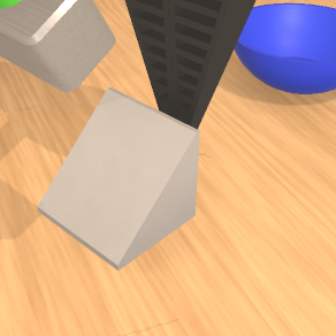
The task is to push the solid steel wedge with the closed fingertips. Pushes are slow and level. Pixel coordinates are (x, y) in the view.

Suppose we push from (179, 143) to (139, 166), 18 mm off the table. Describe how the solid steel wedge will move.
It slides along with almost no turn.
